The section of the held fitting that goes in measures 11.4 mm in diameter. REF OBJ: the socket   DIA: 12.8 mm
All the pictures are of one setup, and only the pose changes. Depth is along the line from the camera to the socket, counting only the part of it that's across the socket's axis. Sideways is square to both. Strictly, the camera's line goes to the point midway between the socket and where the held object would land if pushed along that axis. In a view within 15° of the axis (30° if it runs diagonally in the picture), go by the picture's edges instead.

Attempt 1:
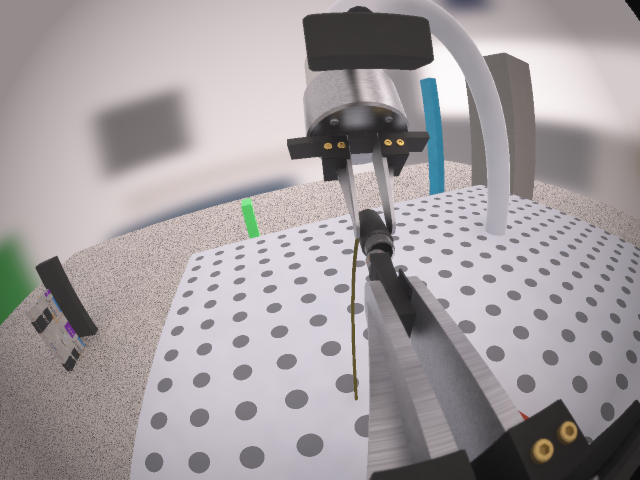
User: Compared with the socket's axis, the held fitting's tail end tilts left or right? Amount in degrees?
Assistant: 0.0°

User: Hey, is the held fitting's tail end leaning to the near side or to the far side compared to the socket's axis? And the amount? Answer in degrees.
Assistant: 0.0°
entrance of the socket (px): (381, 253)
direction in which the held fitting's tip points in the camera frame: [0.02, -0.47, 0.88]

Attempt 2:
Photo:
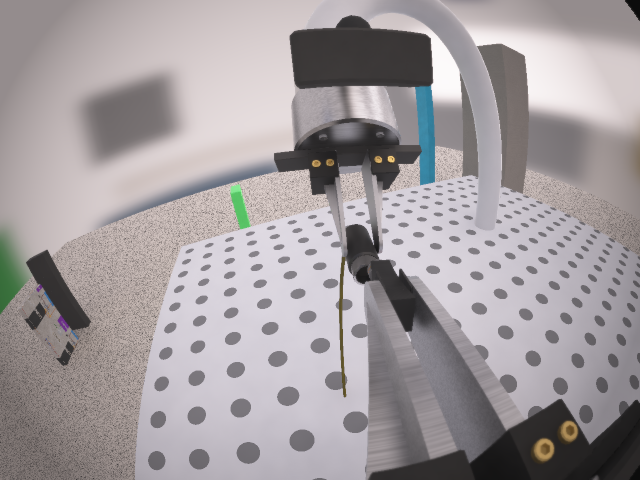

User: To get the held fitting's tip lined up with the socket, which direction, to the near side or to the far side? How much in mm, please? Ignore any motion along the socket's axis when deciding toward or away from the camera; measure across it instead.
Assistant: far side, 3.7 mm

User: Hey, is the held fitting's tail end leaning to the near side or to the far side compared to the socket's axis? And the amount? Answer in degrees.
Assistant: near side, 18.4°
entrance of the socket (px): (367, 275)
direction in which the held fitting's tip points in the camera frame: [0.07, -0.25, 0.97]

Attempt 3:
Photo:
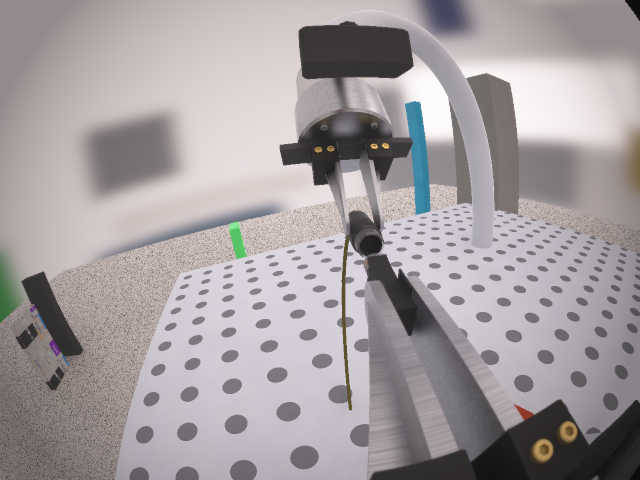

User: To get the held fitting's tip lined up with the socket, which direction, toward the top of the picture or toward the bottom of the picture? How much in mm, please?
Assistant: up, 4.8 mm

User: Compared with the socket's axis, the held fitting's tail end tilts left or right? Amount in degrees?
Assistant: left, 1.6°

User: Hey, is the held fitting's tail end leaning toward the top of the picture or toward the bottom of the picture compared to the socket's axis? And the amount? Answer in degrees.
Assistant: down, 0.7°
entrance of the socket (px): (371, 246)
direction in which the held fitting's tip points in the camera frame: [0.00, -0.39, 0.92]

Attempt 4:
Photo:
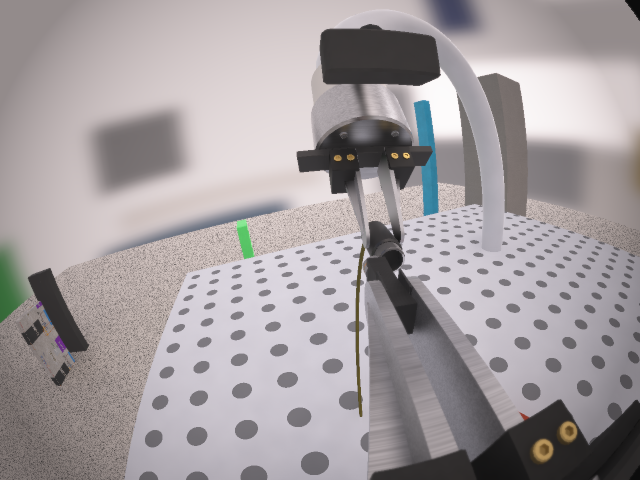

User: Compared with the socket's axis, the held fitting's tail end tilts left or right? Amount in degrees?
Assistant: right, 2.1°

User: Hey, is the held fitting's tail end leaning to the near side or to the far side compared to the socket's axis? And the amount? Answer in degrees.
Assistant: near side, 2.4°
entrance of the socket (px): (391, 261)
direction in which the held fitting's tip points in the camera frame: [-0.01, -0.34, 0.94]
